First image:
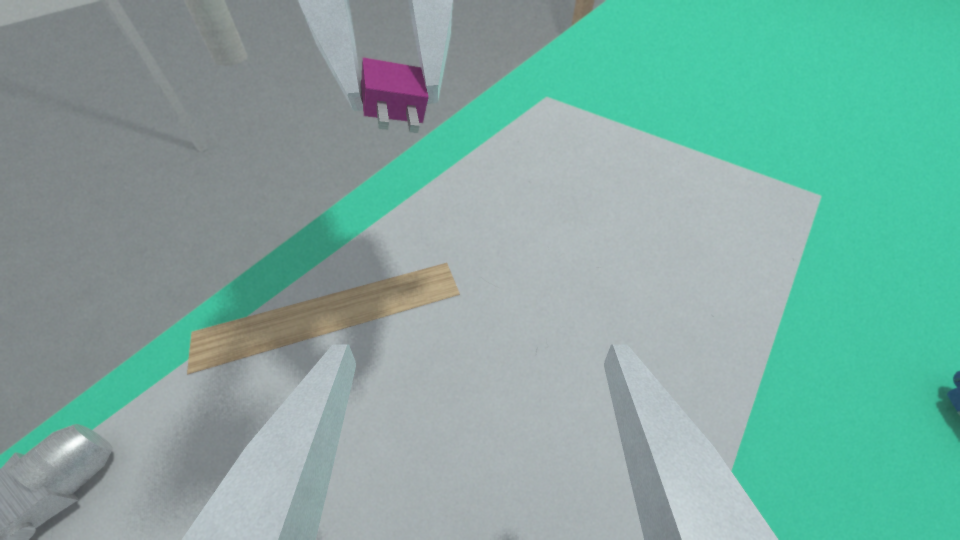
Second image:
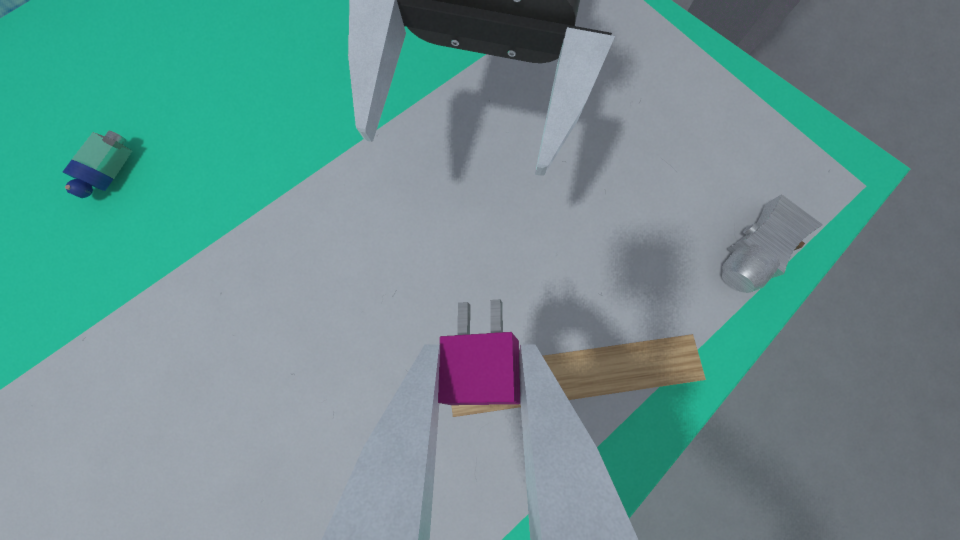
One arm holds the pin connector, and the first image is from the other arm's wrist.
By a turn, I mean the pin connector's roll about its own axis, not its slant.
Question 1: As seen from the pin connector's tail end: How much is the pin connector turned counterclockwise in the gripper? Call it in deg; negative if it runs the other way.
15

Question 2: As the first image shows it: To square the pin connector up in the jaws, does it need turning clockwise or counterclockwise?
Counterclockwise

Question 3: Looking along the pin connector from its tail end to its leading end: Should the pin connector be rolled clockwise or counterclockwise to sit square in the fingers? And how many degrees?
Clockwise, 15°

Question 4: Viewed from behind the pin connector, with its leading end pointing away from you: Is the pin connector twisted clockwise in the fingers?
No
